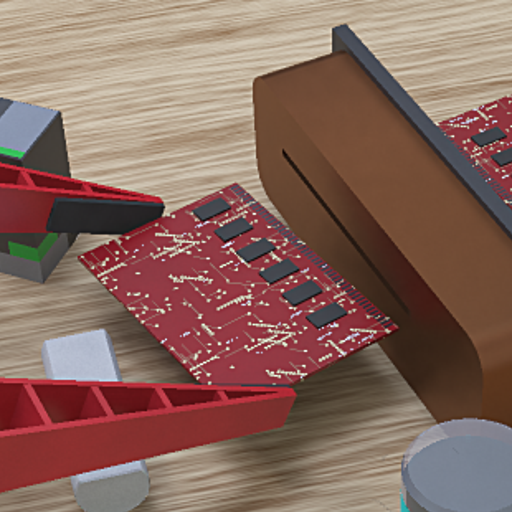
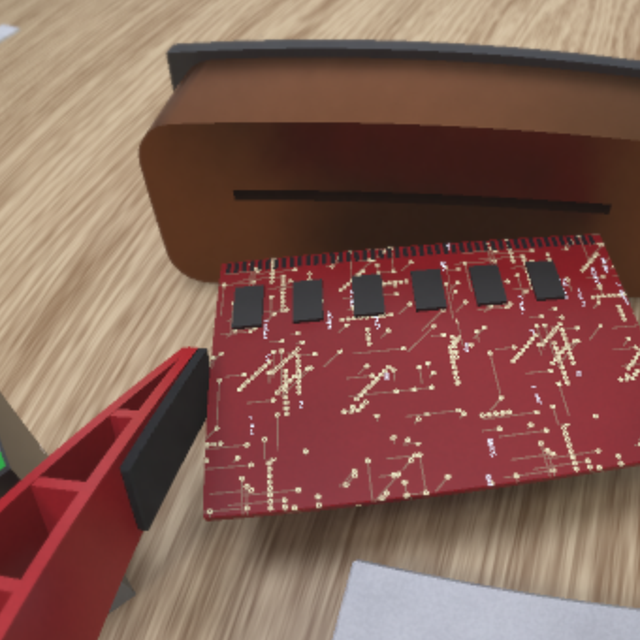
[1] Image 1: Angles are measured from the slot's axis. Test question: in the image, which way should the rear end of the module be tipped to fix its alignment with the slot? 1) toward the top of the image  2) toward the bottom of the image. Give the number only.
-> 1

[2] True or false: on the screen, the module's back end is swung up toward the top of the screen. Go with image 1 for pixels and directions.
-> False

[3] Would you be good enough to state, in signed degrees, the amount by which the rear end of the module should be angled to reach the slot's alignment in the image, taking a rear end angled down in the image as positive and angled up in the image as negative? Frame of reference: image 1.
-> -6°

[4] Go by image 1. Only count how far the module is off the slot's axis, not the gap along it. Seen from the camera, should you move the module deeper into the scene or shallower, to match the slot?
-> Shallower

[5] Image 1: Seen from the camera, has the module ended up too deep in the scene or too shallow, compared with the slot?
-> Too deep

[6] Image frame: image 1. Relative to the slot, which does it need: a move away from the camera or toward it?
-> toward

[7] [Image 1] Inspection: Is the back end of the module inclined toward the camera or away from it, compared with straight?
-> The back end is inclined 7° toward the camera.

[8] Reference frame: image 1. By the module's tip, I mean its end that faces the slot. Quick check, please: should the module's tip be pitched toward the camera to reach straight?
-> Yes

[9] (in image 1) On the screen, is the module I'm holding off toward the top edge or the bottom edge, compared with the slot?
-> bottom

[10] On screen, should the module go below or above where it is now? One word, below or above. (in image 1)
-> above

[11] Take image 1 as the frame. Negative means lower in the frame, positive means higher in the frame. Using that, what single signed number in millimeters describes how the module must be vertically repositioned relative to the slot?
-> +4 mm
